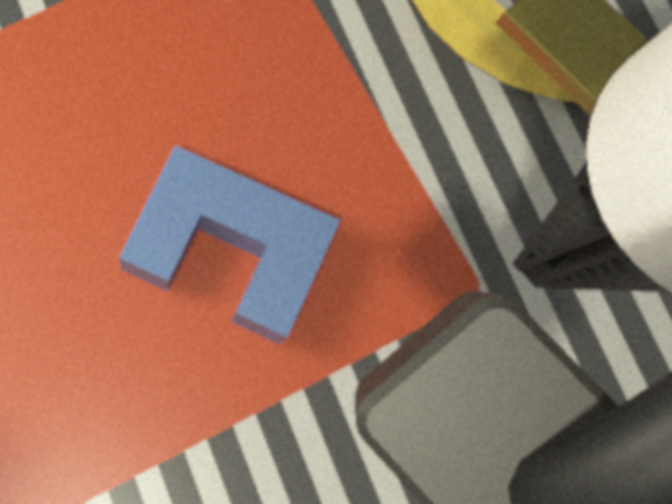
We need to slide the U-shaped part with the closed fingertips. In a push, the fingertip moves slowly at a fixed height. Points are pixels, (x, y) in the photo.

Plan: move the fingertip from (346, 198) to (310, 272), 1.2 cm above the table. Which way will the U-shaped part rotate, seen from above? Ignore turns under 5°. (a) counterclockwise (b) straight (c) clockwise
c

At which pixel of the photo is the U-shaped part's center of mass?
(230, 238)

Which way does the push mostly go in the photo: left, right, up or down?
down
